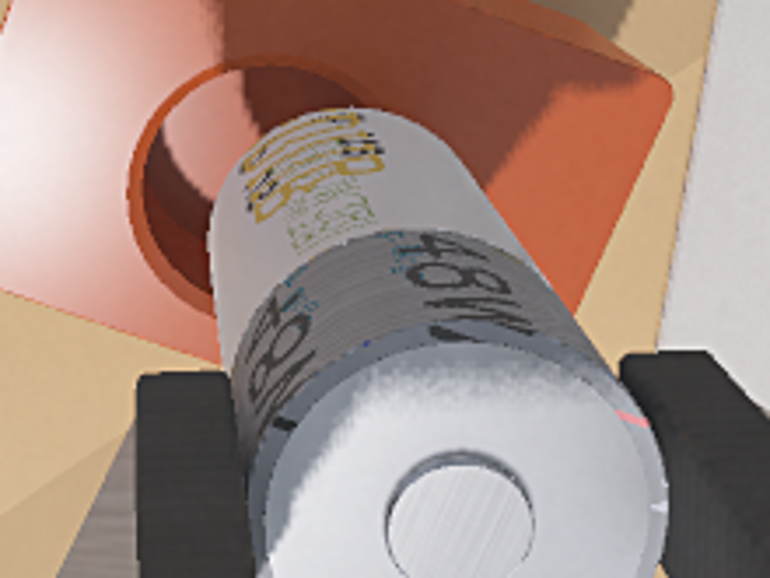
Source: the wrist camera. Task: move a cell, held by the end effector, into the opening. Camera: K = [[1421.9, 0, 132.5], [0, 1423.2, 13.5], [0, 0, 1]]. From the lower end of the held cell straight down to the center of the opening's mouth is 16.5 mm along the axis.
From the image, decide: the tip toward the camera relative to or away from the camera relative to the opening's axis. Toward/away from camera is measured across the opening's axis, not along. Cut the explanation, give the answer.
Away

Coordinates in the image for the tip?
[346, 240]

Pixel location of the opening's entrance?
[270, 193]

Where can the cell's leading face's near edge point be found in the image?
[305, 114]

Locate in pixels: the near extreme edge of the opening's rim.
[230, 75]

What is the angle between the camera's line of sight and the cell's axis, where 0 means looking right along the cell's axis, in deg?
22°

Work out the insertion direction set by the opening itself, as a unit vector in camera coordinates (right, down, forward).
[0.01, -0.20, 0.98]

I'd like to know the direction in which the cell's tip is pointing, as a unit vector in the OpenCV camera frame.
[0.01, -0.20, 0.98]

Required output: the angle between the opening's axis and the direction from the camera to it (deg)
20°

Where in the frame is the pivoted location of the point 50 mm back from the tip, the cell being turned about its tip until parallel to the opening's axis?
[428, 451]

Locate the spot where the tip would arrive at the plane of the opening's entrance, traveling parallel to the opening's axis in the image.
[328, 195]
